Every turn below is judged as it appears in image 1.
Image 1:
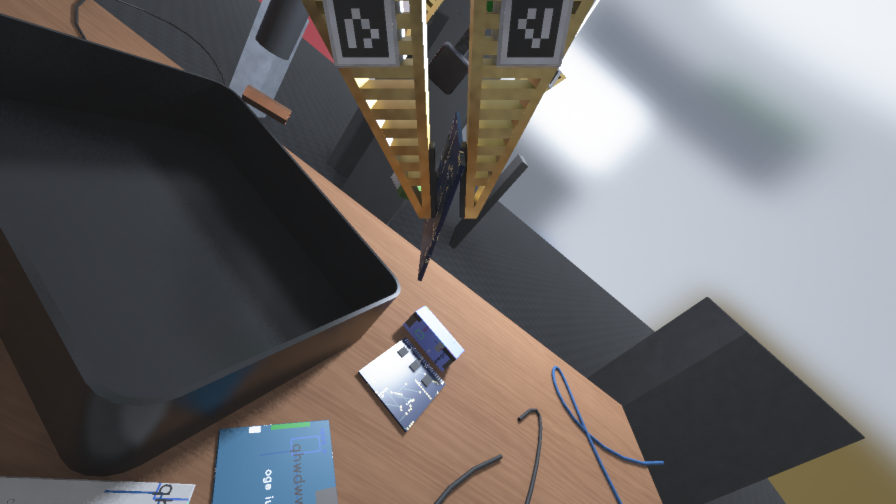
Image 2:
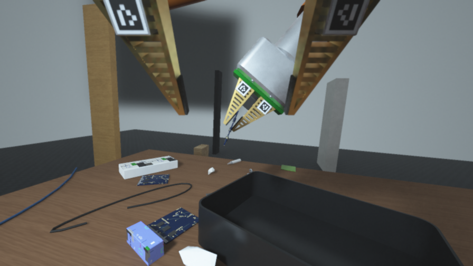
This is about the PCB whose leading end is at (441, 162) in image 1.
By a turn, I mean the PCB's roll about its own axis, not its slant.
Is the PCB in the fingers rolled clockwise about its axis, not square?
yes
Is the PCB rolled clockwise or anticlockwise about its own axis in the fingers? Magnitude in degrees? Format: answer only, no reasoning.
18° clockwise
